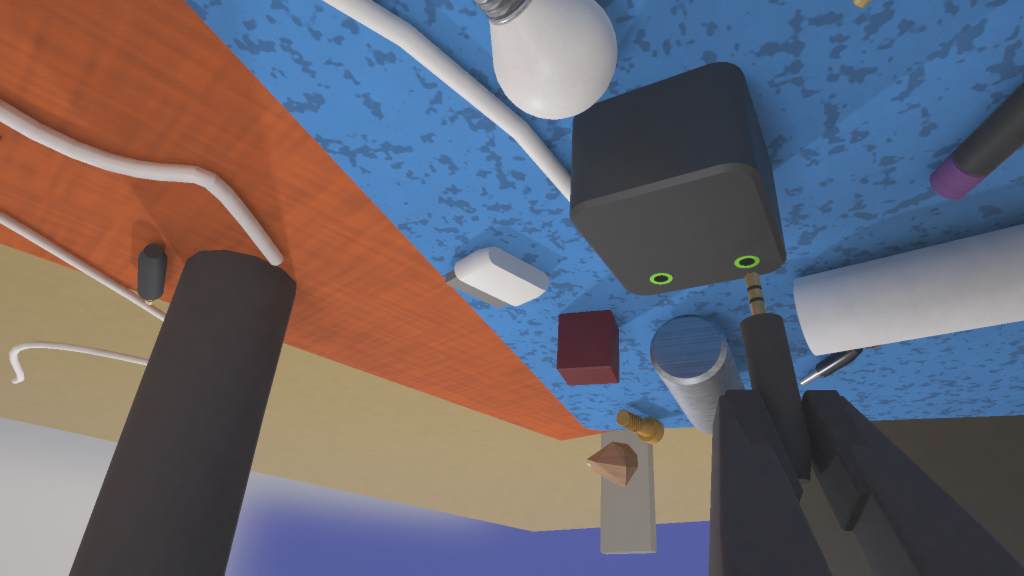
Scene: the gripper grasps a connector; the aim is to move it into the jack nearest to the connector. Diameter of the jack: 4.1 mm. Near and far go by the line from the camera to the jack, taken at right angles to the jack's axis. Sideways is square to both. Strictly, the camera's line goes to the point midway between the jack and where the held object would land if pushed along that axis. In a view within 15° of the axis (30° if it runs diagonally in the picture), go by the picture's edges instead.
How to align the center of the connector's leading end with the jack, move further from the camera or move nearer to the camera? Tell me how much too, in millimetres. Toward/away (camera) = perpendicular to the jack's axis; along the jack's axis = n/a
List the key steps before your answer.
Tip at (751,274), jack at (747,261)
Gap along the axis ≈ 5.3 mm
Pushed straight in, it lands at (749,257)
Its miss has a component of 4.4 px nearer to the camera
Scale that way ≈ 1.91 px/mm
Offset = 4.4 / 1.91 = 2.3 mm
=> further, 2.3 mm
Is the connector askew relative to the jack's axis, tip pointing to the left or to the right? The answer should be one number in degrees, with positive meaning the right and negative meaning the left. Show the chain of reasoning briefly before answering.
Tip at (751,274)
30 mm back along its center line: (773,382)
If it were straight, that would be at (765,383)
The difference has a component of 7.8 px to the right
At about 4.54 px/mm, that's 7.8 / 4.54 = 1.7 mm
Its back end leans asin(1.7 / 30) = 3° that way, so its tip points to the left
=> -3
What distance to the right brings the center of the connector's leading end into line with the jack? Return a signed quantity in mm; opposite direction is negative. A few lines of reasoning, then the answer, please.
Tip at (751,274), jack at (747,261)
Gap along the axis ≈ 5.3 mm
Pushed straight in, it lands at (749,257)
Its miss has a component of 2.7 px to the right
Scale that way ≈ 4.01 px/mm
Offset = 2.7 / 4.01 = 0.7 mm
=> -0.7
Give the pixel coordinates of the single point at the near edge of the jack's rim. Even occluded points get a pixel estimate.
(746,257)
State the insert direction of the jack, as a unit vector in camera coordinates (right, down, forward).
[0.07, -0.87, 0.48]
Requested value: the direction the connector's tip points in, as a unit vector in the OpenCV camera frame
[0.02, -0.87, 0.50]
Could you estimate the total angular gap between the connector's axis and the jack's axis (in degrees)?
3 degrees
